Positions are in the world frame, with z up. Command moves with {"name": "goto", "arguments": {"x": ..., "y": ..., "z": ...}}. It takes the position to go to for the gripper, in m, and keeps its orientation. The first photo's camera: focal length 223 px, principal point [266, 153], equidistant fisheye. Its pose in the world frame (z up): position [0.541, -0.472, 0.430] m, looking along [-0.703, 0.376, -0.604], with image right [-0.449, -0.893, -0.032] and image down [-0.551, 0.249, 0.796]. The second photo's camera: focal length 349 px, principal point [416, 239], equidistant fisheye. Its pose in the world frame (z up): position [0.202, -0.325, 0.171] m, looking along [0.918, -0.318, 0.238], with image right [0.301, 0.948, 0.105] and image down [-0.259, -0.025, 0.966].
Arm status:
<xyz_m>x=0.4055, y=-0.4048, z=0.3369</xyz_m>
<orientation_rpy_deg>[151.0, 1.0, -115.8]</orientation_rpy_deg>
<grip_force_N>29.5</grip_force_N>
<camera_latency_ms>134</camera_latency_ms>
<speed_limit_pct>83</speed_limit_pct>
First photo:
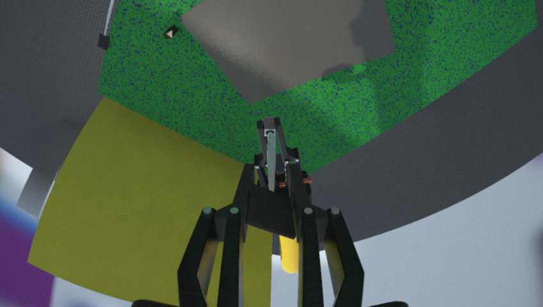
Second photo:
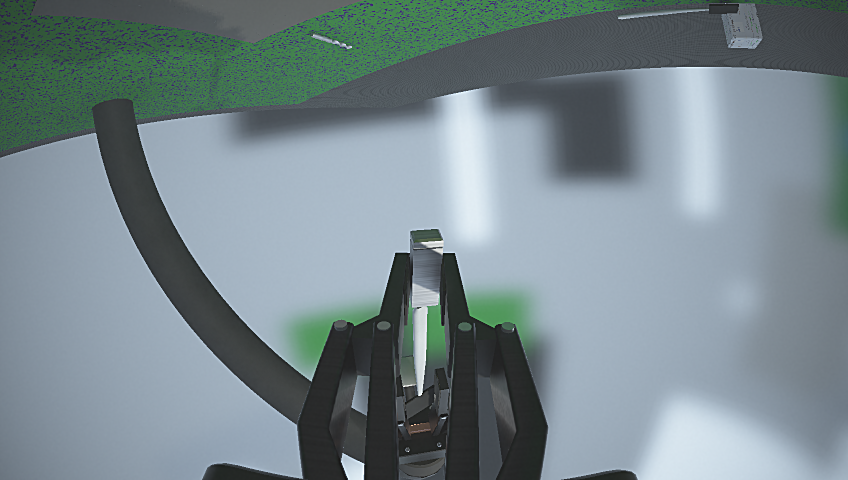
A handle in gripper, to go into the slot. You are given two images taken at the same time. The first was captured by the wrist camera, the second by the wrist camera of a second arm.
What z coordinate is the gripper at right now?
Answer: 0.3369 m

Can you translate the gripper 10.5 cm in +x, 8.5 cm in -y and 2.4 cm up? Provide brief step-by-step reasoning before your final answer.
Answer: Now at x=0.4055, y=-0.4048, z=0.3369
Move by x=0.1050, y=-0.0850, z=0.0240
x: 0.4055 + 0.1050 = 0.5105
y: -0.4048 - 0.0850 = -0.4898
z: 0.3369 + 0.0240 = 0.3609
Answer: {"name": "goto", "arguments": {"x": 0.5105, "y": -0.4898, "z": 0.3609}}
